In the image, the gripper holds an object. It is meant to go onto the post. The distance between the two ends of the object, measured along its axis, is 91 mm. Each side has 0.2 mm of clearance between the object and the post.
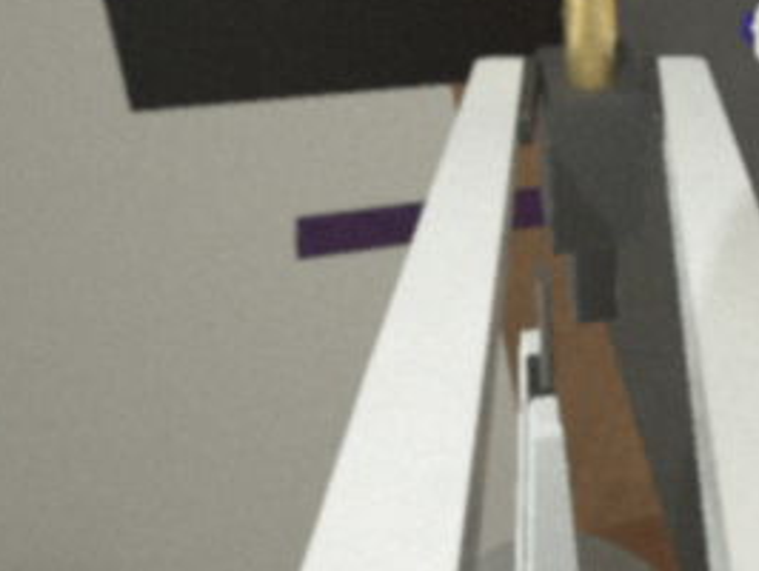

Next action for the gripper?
Tilt the object's back end 2° away from the viewer, pivoting on its leading end. Shift the object 9 mm to the left and 10 mm away from the viewer. Then slide it straight on.
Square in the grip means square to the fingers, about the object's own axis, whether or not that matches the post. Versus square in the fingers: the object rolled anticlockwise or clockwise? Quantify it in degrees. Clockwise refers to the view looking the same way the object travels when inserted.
anticlockwise, 10°
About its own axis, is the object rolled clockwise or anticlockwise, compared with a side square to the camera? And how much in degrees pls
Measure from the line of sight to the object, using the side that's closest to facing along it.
anticlockwise, 9°
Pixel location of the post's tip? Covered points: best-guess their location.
(542, 273)
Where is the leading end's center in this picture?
(591, 299)
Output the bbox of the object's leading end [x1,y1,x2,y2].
[566, 274, 617, 326]
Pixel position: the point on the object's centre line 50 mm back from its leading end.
(589, 70)
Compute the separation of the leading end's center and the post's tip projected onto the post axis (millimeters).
2 mm
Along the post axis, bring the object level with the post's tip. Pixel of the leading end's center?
(591, 309)
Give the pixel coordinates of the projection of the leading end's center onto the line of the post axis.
(542, 264)
